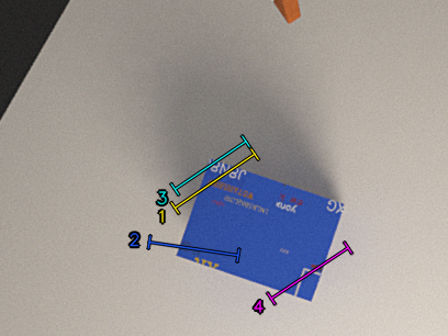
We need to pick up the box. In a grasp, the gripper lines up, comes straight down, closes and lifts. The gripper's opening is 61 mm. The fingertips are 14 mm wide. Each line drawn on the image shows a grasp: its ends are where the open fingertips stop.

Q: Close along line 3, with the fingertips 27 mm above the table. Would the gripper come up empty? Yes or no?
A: Yes
